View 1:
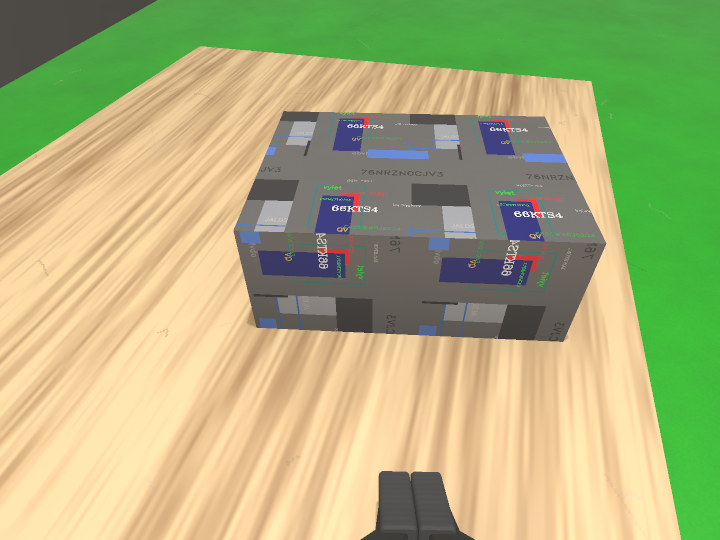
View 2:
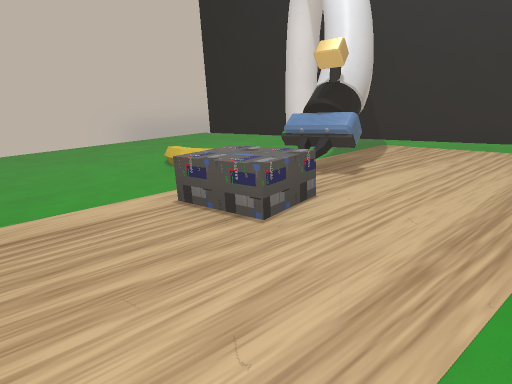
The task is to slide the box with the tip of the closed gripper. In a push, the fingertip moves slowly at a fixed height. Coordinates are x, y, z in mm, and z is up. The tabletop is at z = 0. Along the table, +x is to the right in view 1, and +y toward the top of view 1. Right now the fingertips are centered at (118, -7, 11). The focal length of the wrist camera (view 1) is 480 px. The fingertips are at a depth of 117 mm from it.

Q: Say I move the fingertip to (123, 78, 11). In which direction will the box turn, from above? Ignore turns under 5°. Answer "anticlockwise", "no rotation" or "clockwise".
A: no rotation

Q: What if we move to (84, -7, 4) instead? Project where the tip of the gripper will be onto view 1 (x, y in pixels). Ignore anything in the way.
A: (272, 506)

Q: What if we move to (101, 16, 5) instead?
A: (341, 422)
